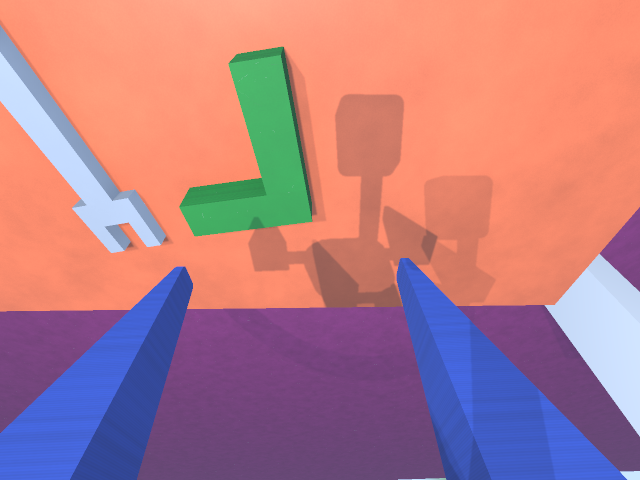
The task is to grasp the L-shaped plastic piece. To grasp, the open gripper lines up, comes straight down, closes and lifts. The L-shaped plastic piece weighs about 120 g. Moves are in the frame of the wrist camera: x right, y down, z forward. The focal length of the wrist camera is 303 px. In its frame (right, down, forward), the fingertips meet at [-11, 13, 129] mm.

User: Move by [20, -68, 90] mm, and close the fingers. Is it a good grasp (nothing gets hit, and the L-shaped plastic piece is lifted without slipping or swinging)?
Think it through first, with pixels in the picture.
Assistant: Open fingertips: [270, 166] and [393, 162]
Their height above the table: 10 mm
Way in: a finger hits the L-shaped plastic piece at [269, 184].
Answer: No

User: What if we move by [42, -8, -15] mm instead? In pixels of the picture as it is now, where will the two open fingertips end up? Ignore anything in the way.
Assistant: [283, 259] and [519, 250]

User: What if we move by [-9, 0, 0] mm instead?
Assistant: [169, 274] and [378, 266]
